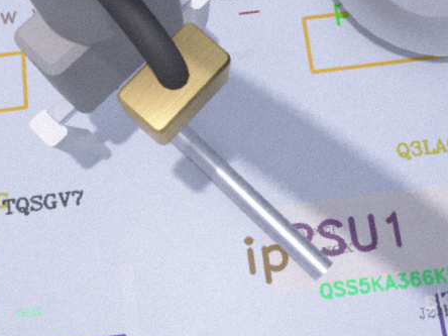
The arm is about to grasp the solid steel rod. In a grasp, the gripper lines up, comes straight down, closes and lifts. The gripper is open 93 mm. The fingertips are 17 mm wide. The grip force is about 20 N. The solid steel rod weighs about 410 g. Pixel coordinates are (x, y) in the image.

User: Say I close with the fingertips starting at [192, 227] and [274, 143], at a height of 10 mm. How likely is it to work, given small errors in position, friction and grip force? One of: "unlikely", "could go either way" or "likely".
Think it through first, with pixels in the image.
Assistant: Way in: clear.
The fingers overlap it by 9 mm from their tips.
Width at the pads: 18 mm
Once gripped, the pads press on it about 5° from head-on.
Weight: about 410 g
Center of mass: [233, 185], 1 mm horizontally from the middle of where it's gripped
The pads can hold that.
Answer: likely
